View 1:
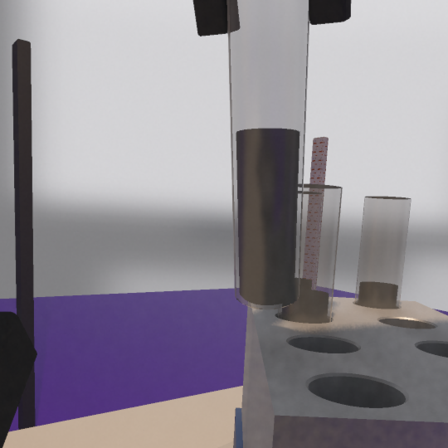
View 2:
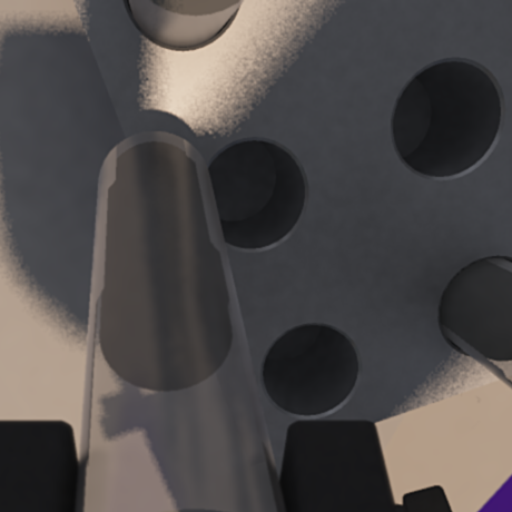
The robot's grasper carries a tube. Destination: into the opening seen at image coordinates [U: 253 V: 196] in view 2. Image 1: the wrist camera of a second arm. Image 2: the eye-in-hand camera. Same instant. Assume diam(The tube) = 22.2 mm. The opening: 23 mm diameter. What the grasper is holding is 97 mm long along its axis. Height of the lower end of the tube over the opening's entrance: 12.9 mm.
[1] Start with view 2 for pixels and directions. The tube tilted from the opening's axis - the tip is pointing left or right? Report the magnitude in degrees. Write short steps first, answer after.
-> Tip at [154, 185]
50 mm back along its center line: [165, 323]
If it were straight, that would be at [153, 222]
The difference has a component of 10.7 px right
At about 7.1 px/mm, that's 10.7 / 7.1 = 1.5 mm
Its back end leans asin(1.5 / 50) = 2° that way, so its tip points left
Answer: left, 2°

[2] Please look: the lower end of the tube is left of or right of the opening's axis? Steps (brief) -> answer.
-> Tip at [154, 185], opening at [253, 196]
Gap along the axis ≈ 12.9 mm
Pushed straight in, it lands at [154, 179]
Its miss has a component of 98.6 px left
Scale that way ≈ 4.63 px/mm
Offset = 98.6 / 4.63 = 21.3 mm
Answer: left

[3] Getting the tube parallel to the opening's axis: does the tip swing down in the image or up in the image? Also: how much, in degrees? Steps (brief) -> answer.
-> Tip at [154, 185]
50 mm back along its center line: [165, 323]
If it were straight, that would be at [153, 222]
The difference has a component of 104.0 px down in the image
At about 7.04 px/mm, that's 104.0 / 7.04 = 14.8 mm
Its back end leans asin(14.8 / 50) = 17° that way, so its tip points up in the image
Answer: down, 17°

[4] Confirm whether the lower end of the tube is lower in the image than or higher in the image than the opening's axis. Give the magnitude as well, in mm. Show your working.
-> Tip at [154, 185], opening at [253, 196]
Gap along the axis ≈ 12.9 mm
Pushed straight in, it lands at [154, 179]
Its miss has a component of 17.2 px up in the image
Scale that way ≈ 4.79 px/mm
Offset = 17.2 / 4.79 = 3.6 mm
Answer: higher, 3.6 mm
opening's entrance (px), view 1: [323, 343]
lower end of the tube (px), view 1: [266, 296]
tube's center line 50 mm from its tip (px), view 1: [267, 146]
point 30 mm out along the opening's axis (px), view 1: [331, 252]
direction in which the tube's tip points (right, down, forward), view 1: [0.01, 0.90, 0.44]
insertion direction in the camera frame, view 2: [-0.03, -0.37, 0.93]
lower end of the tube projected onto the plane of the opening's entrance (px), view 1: [264, 332]

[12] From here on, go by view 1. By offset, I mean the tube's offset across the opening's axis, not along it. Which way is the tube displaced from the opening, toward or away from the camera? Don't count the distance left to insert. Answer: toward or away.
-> away

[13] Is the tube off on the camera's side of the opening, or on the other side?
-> the other side

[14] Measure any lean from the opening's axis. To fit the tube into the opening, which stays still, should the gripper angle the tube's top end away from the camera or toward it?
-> Angle the top end 17 degrees away from the camera.
